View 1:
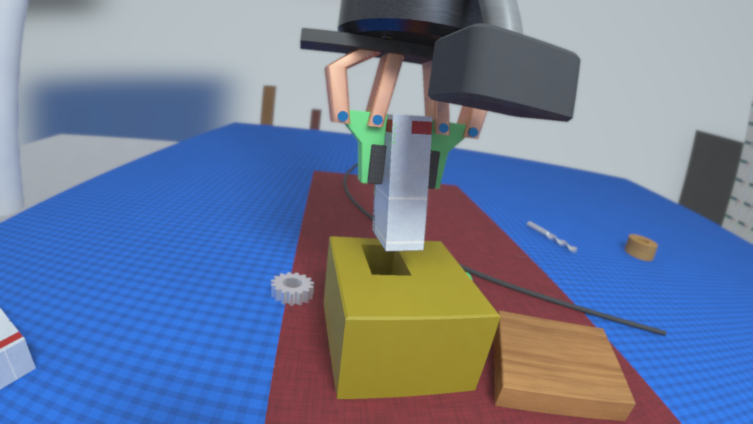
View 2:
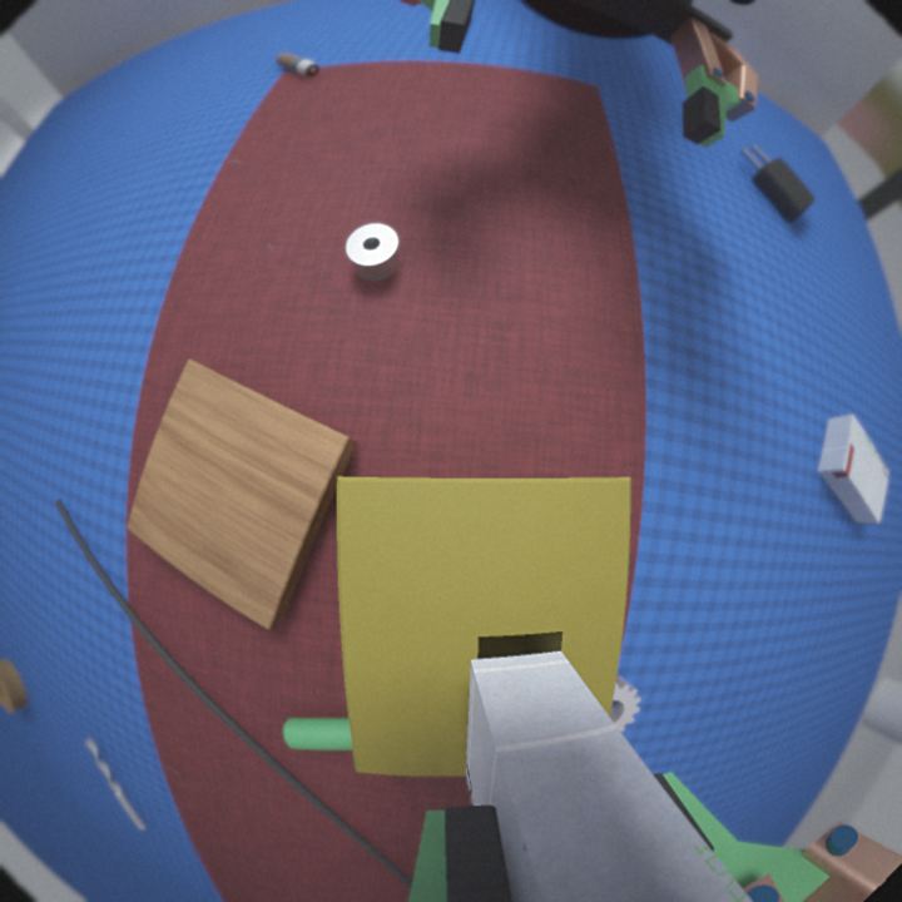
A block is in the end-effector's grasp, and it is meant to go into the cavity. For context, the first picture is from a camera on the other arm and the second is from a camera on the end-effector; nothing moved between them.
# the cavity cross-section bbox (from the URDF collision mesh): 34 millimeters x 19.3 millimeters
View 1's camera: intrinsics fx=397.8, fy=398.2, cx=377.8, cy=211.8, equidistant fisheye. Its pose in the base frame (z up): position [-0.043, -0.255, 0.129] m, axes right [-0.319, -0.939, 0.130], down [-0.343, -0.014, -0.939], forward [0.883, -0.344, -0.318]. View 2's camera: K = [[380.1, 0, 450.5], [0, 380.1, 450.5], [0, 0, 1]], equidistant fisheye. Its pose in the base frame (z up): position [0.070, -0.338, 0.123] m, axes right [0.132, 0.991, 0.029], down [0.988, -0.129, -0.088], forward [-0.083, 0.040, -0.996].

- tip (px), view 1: (396, 239)
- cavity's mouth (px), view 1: (384, 259)
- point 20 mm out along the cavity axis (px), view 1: (390, 221)
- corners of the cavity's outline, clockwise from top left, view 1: (360, 244), (395, 245), (412, 275), (371, 274)
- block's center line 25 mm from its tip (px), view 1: (399, 189)
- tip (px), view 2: (510, 718)
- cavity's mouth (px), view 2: (517, 697)
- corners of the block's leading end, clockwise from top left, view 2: (470, 659), (560, 650), (541, 761), (465, 770)
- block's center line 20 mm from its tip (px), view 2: (537, 788)
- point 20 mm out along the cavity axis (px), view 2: (536, 748)
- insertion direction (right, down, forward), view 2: [-0.03, 0.09, 1.00]
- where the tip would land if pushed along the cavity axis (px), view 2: (502, 691)
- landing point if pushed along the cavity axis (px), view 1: (392, 261)
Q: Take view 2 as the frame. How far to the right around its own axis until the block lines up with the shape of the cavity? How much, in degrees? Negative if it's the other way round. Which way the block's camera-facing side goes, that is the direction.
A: 0.0
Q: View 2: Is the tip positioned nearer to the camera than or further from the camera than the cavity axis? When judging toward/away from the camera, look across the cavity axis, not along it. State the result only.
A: nearer
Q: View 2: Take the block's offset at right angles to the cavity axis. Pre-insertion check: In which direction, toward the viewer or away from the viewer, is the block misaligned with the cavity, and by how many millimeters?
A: Toward the viewer, 3.2 mm
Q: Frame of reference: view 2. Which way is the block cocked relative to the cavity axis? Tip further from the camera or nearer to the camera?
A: nearer
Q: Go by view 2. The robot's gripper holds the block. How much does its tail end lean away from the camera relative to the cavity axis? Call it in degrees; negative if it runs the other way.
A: +6.9
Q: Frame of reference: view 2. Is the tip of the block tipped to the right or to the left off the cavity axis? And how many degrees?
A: left, 1.6°
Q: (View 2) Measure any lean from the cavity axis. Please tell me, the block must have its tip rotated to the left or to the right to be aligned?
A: To the right.
